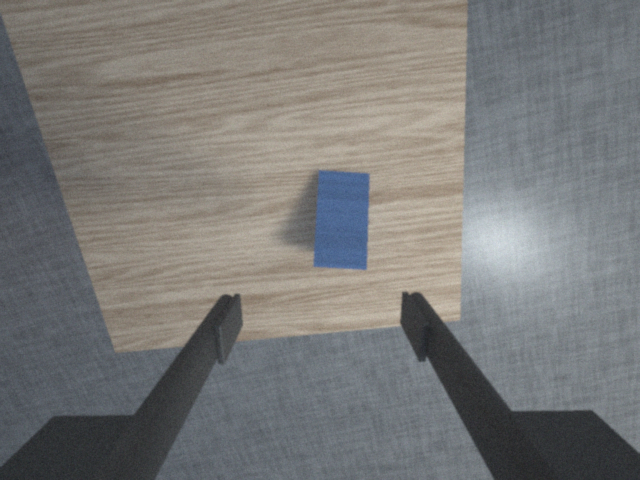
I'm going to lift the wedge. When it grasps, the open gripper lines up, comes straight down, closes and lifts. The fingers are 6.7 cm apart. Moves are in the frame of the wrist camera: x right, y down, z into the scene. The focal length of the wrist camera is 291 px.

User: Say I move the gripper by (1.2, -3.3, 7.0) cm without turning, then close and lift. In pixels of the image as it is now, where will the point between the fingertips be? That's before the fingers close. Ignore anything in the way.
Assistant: (339, 234)

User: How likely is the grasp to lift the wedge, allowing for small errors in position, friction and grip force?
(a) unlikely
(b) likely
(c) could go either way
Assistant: c
